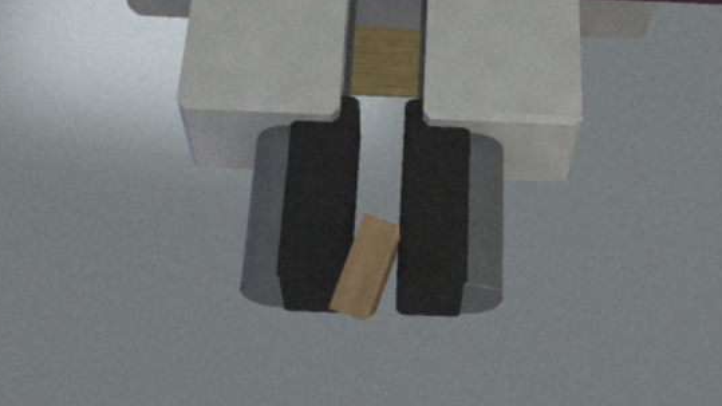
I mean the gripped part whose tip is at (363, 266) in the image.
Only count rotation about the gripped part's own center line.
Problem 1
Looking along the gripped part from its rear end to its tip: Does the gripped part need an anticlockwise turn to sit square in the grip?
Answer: No
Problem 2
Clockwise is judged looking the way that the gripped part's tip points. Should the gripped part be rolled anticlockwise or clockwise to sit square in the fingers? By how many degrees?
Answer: Clockwise, 18°
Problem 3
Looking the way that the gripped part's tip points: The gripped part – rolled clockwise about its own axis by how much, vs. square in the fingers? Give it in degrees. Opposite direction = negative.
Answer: -18
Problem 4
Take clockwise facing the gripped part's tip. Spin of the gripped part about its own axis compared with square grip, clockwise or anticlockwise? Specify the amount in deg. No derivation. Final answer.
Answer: Clockwise, 18°
